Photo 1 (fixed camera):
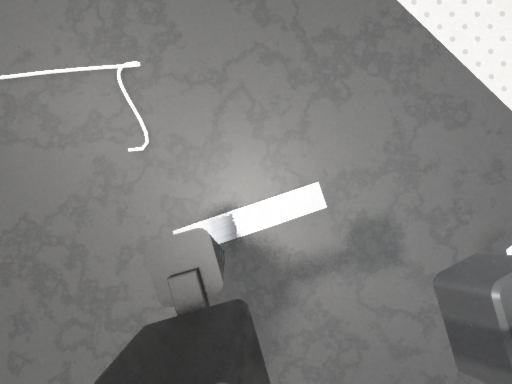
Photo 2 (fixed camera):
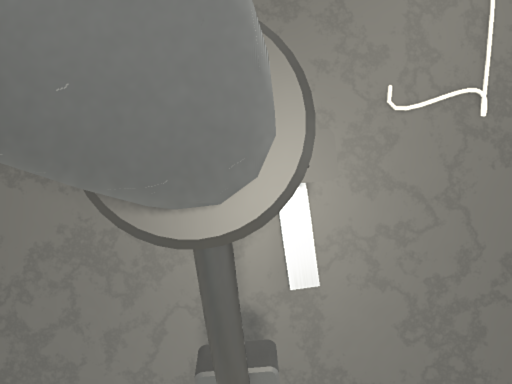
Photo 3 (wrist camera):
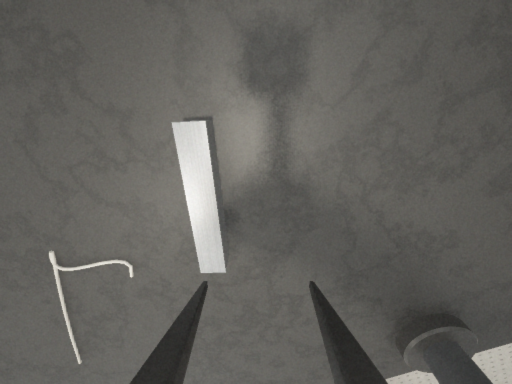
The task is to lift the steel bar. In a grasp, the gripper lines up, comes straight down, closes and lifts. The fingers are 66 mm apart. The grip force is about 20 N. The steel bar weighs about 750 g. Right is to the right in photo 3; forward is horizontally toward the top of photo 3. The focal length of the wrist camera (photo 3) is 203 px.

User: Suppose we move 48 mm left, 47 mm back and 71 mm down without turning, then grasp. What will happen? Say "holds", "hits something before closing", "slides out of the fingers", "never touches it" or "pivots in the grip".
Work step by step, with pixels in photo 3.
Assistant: Open fingertips: (181, 264) and (243, 265)
Their height above the table: 15 mm
Way in: clear.
The fingers overlap it by 12 mm from their tips.
Width at the pads: 25 mm
Once gripped, the pads press on it head-on.
Weight: about 750 g
Center of mass: (206, 202), 72 mm horizontally from the middle of where it's gripped
That's more twist than the pads can resist.
Answer: pivots in the grip

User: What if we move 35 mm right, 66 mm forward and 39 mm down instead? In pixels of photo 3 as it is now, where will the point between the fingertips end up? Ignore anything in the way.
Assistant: (308, 169)
